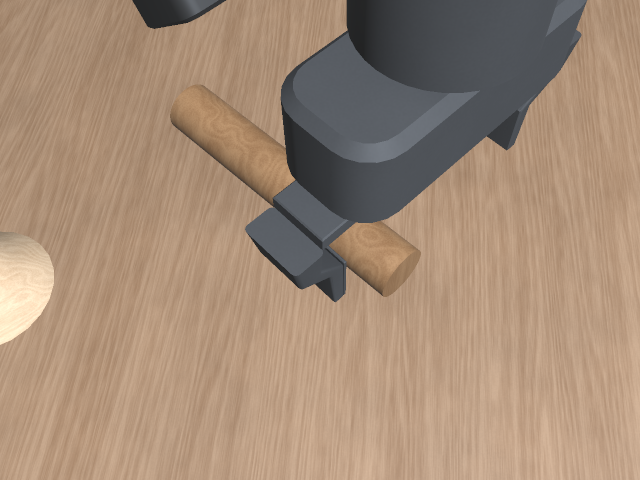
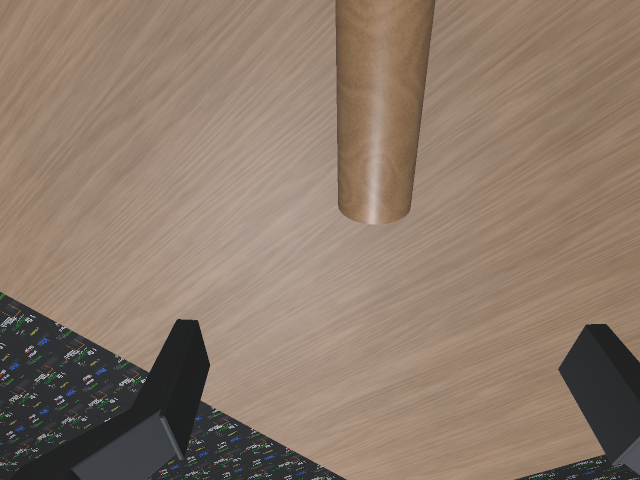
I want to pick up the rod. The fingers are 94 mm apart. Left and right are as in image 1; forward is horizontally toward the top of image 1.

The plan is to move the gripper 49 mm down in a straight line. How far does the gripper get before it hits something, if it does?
All the way
